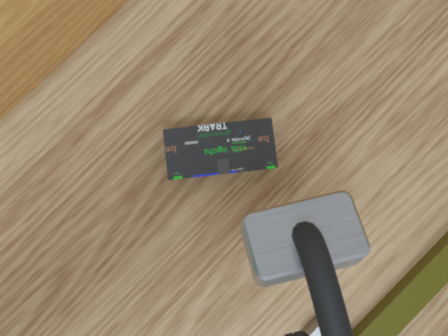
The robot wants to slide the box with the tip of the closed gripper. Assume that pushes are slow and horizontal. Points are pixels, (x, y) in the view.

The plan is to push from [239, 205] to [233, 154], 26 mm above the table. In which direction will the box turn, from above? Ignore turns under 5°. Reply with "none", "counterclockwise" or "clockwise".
counterclockwise
